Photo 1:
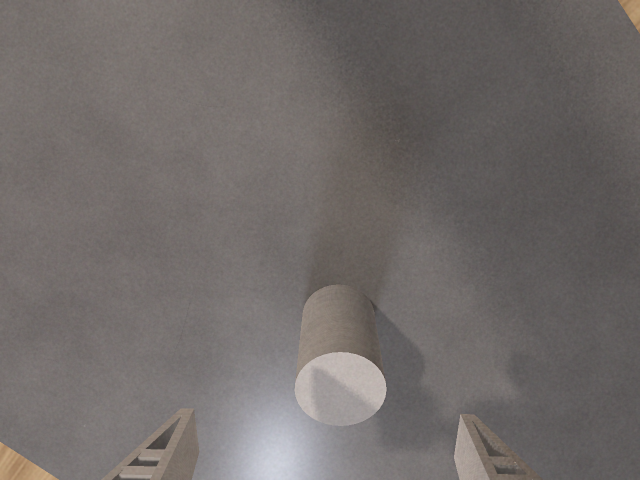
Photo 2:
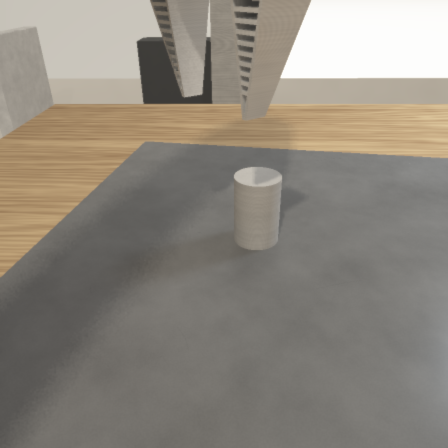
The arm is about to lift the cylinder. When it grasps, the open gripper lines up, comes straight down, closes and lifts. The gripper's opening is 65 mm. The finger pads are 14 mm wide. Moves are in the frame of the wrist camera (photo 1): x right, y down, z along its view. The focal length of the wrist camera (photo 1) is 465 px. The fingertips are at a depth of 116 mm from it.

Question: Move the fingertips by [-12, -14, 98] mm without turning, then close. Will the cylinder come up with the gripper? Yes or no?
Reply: No

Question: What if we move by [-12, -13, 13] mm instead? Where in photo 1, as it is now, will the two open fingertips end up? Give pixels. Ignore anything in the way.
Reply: [166, 365] and [399, 370]

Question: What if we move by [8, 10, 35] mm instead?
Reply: [250, 418] and [451, 422]
